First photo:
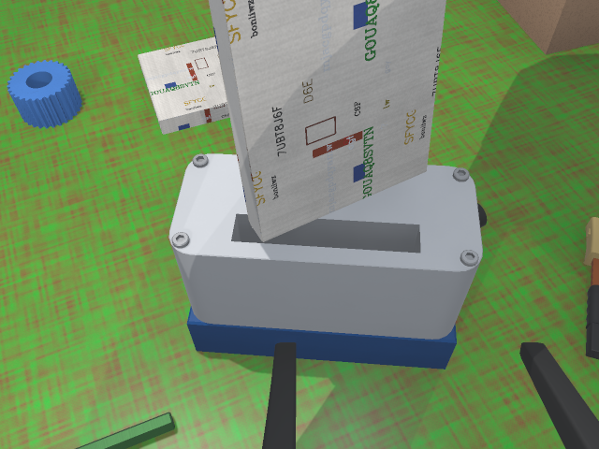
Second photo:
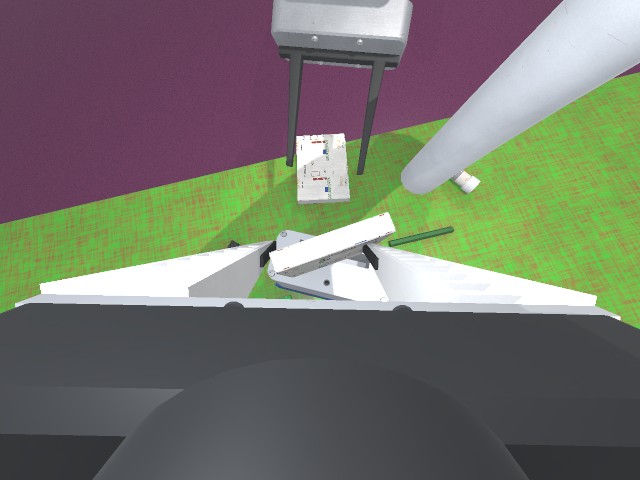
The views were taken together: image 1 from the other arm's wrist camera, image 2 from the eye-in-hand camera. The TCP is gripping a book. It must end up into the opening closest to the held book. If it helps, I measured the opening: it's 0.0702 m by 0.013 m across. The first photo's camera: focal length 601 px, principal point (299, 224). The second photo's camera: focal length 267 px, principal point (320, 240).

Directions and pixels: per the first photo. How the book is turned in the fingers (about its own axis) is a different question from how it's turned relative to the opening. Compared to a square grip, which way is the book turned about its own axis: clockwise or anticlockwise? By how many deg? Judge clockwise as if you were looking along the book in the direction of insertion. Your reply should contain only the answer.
Anticlockwise, 20.5°
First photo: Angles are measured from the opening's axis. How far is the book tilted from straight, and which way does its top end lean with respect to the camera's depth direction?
6.6 degrees, top end away from the camera
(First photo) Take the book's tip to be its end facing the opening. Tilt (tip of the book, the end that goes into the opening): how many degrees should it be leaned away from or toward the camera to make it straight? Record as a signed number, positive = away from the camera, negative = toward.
6.6°
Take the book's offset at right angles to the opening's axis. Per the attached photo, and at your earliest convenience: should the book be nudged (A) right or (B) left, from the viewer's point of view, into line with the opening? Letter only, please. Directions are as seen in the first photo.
B
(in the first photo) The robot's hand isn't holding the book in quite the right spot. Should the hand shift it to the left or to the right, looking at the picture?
It should shift it to the left.
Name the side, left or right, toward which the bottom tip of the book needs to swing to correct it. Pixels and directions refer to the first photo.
left
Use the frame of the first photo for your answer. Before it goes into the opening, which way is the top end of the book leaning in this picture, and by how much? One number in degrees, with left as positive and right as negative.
3.4°
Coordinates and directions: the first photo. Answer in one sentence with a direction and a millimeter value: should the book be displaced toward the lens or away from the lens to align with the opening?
It should be displaced 9 mm toward the lens.
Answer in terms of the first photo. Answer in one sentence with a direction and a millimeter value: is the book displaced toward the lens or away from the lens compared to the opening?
It is displaced 9 mm away from the lens.
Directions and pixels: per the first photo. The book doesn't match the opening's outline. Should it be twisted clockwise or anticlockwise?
clockwise
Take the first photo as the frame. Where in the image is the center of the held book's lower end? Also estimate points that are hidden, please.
(340, 196)
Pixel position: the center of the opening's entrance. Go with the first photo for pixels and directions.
(326, 232)
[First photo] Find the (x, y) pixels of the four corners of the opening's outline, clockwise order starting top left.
(236, 213), (419, 224), (420, 253), (231, 241)
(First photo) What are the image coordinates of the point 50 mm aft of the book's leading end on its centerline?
(337, 80)
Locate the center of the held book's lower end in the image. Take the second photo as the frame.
(326, 259)
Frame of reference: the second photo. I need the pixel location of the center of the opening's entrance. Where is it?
(333, 253)
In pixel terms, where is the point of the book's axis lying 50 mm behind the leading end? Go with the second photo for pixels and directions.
(329, 252)
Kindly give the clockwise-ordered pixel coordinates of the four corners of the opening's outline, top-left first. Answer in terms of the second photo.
(300, 239), (371, 255), (368, 269), (296, 251)
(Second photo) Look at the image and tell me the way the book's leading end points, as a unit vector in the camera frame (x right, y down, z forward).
[0.00, 0.16, 0.99]
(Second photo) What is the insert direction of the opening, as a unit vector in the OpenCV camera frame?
[0.03, 0.28, 0.96]
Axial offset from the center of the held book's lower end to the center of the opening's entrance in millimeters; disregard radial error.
11 mm
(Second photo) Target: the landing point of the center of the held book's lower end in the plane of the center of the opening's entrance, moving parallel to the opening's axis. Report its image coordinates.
(327, 261)
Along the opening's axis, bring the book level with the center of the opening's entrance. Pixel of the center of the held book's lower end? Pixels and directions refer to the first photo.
(339, 215)
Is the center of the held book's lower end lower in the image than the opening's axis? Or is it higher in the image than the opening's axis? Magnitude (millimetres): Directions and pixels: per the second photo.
Lower, 7 mm
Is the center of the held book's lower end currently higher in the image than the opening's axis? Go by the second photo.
No
